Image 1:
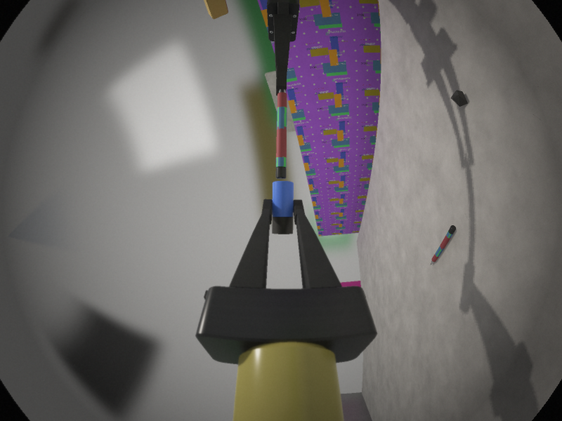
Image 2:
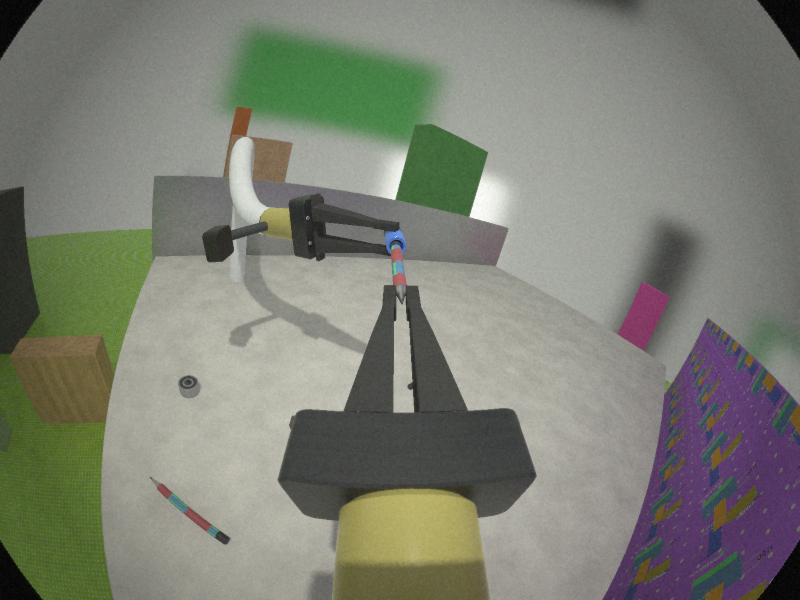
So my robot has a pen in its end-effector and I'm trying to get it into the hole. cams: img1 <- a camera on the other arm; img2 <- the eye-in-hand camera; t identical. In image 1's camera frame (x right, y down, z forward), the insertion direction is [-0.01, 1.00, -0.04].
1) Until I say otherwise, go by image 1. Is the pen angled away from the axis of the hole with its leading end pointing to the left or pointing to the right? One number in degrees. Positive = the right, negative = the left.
0
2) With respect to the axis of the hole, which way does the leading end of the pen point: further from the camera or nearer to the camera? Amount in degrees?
Further, 3 degrees
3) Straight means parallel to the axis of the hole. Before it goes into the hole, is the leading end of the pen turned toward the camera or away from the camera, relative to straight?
away
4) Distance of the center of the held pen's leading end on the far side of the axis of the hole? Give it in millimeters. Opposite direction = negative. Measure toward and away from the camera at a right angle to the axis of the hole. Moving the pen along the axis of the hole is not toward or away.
-2
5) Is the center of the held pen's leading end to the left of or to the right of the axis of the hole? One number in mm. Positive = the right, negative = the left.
-2
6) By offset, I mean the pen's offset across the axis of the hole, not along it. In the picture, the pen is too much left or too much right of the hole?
Too much left
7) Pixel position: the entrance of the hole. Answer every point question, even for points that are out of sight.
(283, 182)
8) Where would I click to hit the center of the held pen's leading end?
(280, 178)
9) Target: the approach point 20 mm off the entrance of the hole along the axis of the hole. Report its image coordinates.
(283, 163)
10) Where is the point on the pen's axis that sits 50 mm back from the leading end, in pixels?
(281, 132)
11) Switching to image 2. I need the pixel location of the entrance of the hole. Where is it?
(396, 246)
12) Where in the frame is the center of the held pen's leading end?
(395, 245)
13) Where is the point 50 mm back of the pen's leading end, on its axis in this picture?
(397, 264)
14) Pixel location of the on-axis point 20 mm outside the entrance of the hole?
(398, 253)
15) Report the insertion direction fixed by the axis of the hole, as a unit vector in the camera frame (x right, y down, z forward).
[-0.11, -0.50, 0.86]
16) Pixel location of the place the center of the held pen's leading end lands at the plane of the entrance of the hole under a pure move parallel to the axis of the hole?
(395, 244)
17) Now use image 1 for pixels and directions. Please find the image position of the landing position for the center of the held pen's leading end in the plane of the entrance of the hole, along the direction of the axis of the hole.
(280, 182)
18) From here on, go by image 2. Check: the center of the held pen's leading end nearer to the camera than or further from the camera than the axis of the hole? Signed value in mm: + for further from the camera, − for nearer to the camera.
-3
